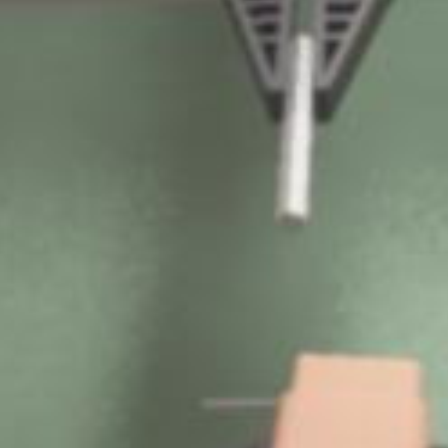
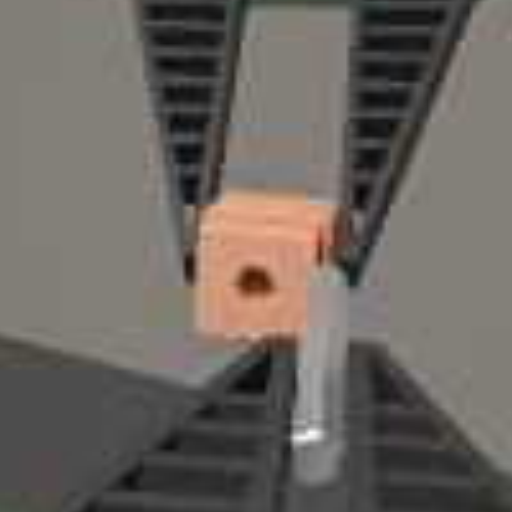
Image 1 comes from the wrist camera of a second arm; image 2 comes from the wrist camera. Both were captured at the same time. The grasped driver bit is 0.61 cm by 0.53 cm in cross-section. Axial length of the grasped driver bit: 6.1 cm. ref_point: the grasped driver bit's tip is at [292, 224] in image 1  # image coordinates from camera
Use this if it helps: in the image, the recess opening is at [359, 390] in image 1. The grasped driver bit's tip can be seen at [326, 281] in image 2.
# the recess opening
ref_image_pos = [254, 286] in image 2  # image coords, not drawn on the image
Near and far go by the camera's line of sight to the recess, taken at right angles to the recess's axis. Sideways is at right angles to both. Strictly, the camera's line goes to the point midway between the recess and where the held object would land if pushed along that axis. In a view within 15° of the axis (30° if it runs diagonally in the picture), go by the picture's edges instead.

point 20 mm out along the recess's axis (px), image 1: [368, 303]
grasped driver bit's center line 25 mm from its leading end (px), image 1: [297, 141]
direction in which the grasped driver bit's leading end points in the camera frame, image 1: [-0.03, 0.76, -0.65]
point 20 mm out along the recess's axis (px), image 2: [233, 320]
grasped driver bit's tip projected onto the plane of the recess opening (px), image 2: [345, 236]
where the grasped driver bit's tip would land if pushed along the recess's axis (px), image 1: [268, 349]
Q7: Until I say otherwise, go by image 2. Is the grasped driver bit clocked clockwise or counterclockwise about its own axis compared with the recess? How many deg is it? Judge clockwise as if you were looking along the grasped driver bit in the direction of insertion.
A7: Hard to tell from this view: probably between 5° counterclockwise and 40° counterclockwise. I'd look again from closer, or from another side.
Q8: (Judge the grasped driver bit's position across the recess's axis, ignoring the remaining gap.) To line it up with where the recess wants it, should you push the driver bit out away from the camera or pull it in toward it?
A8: Push out
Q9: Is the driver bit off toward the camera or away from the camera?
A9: toward the camera
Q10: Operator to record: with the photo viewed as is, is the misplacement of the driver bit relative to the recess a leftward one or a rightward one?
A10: Rightward
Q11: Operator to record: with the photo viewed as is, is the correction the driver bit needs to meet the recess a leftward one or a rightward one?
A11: Leftward
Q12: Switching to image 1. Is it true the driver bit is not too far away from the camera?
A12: Yes
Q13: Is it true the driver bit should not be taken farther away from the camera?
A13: No
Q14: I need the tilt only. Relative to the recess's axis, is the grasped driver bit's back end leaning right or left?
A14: left
